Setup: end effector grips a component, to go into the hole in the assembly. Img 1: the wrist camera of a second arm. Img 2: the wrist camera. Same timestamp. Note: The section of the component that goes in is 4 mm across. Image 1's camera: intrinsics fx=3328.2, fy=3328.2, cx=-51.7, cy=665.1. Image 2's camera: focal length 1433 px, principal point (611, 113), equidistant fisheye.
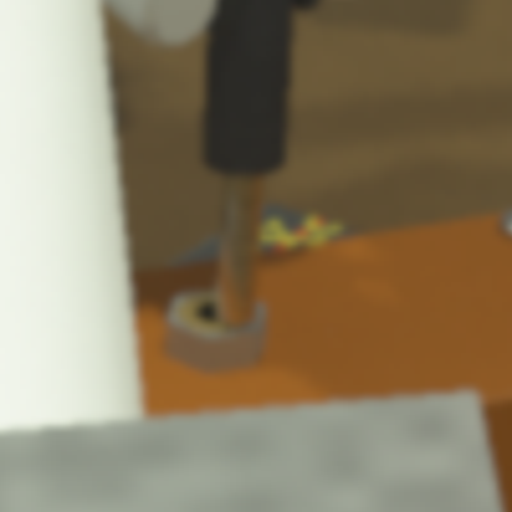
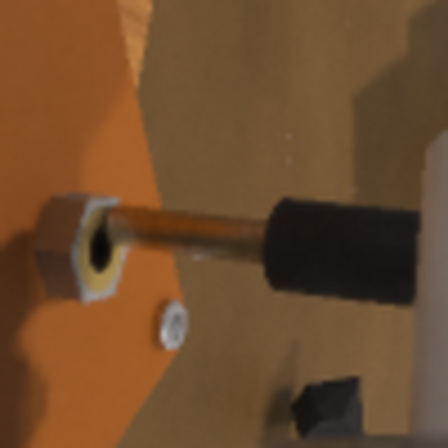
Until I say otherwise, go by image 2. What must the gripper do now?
Move the component 2 mm toward the bottom of the picture and 1 mm toward the viewer. Then push it straight in.
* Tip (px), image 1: (236, 320)
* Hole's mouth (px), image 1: (216, 313)
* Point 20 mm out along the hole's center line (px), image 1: (222, 135)
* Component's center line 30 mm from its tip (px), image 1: (249, 46)
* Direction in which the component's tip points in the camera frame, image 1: [0.00, 0.83, 0.55]
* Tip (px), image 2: (111, 224)
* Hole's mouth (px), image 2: (101, 249)
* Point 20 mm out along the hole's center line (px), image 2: (294, 274)
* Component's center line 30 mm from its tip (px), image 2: (408, 258)
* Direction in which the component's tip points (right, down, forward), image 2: [-0.98, -0.07, 0.20]
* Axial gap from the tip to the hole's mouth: 0 mm
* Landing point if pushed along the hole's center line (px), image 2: (110, 224)
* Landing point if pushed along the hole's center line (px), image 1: (235, 322)
